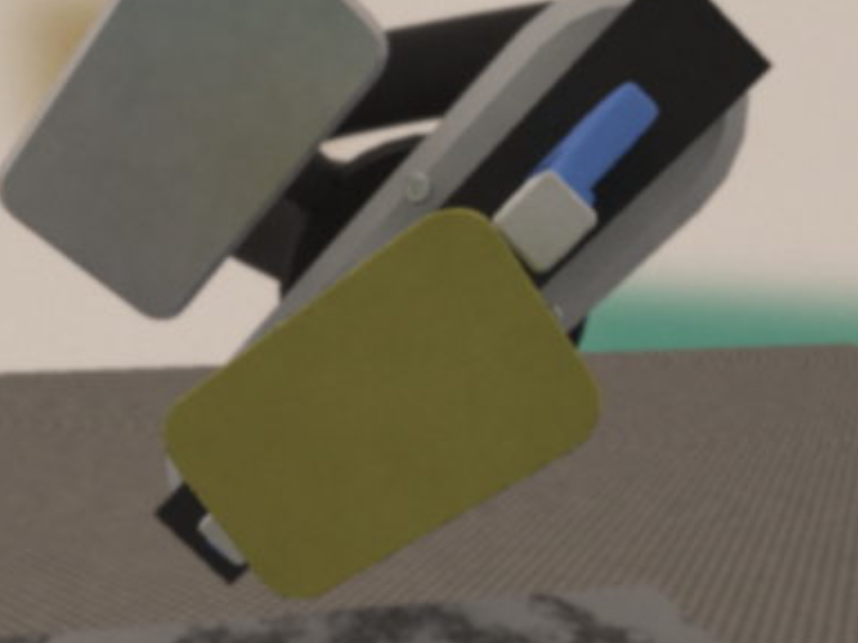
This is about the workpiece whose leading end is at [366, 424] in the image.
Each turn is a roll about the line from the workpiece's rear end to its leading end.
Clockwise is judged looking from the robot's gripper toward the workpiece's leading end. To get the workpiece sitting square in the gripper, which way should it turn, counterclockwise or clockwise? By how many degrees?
11° clockwise
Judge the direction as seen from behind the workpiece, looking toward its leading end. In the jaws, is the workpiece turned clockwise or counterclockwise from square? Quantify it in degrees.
11° counterclockwise
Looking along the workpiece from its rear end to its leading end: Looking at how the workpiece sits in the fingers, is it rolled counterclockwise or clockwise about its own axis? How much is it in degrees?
11° counterclockwise
